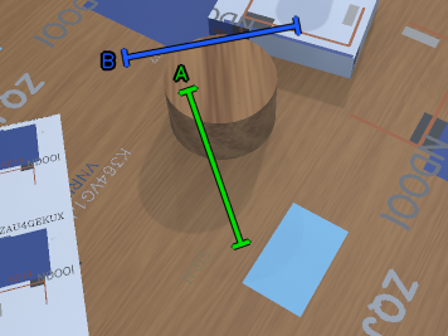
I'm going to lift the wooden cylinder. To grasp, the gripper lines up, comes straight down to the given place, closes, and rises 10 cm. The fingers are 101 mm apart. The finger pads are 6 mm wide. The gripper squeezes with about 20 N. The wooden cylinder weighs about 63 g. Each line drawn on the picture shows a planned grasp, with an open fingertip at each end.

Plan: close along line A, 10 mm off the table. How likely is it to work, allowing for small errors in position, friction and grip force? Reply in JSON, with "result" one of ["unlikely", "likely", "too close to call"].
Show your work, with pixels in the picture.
Open fingertips: (188, 90) and (241, 244)
Way in: a finger hits the wooden cylinder at (179, 64).
Answer: {"result": "unlikely"}
